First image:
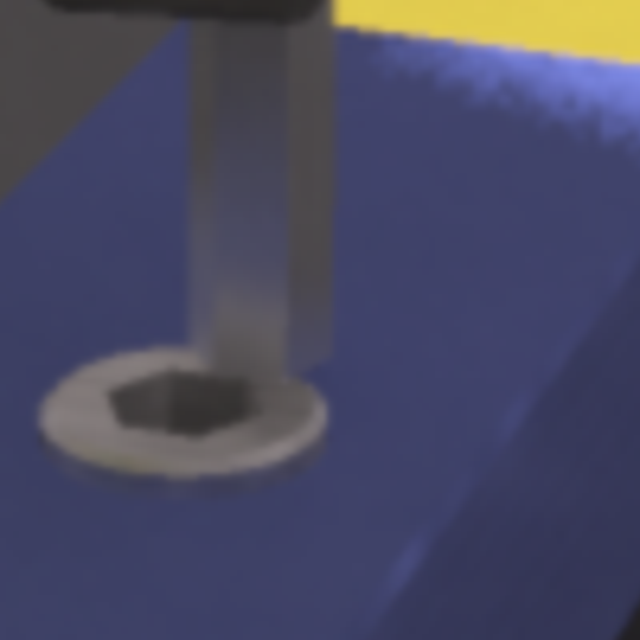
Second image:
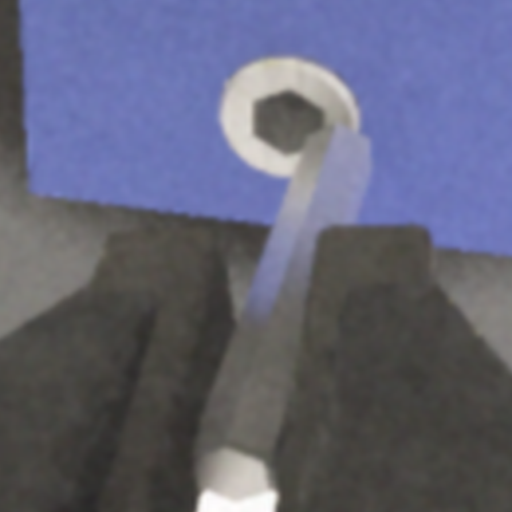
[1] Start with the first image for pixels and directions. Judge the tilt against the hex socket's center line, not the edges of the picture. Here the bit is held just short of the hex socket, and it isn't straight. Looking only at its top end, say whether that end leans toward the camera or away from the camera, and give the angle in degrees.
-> Toward the camera, 3°

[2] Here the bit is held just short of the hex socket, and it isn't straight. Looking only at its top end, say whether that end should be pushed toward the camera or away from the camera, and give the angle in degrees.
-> Away from the camera, 3°

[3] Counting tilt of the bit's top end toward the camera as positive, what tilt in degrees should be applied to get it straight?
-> -3°

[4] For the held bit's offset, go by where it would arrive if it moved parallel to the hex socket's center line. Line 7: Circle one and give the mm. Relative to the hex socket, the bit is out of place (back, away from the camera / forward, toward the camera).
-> Back, away from the camera, 3.2 mm

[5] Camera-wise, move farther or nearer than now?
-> Nearer

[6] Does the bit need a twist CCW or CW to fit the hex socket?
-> It needs a 9° twist CW.

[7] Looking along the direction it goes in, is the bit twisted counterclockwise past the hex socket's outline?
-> Yes.

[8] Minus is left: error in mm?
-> 2.7 mm

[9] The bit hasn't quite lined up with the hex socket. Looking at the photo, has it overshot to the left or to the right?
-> It has overshot to the right.

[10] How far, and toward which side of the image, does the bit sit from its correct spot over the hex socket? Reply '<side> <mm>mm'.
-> right 2.7mm
